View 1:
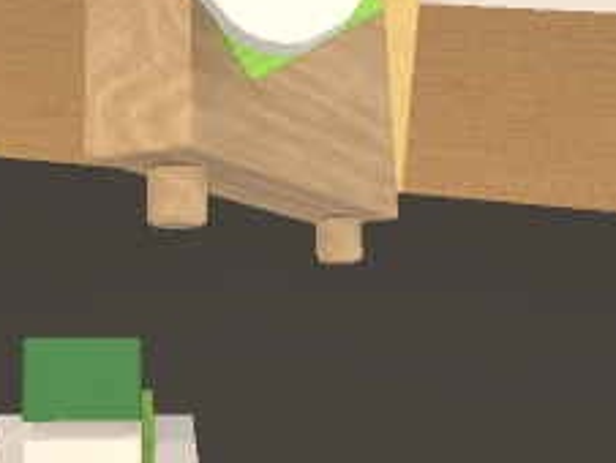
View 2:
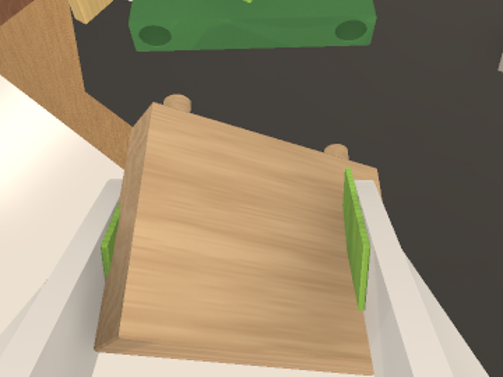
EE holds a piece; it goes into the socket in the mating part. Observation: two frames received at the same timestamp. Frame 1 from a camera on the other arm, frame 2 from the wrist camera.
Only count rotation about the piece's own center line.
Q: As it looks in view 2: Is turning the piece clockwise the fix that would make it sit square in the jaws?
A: no
